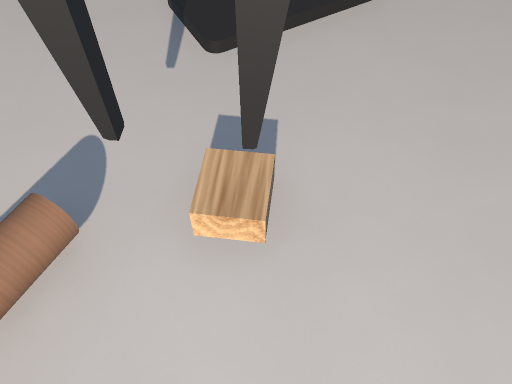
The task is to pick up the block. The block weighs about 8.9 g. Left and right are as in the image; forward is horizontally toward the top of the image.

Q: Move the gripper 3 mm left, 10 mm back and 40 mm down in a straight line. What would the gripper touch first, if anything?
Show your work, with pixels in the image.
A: Path of the gripper's tip: [182, 137] to [186, 221]
Height above the table: 38 mm to -2 mm
After 24 mm, a finger hits the block at [241, 184].
Answer: The block
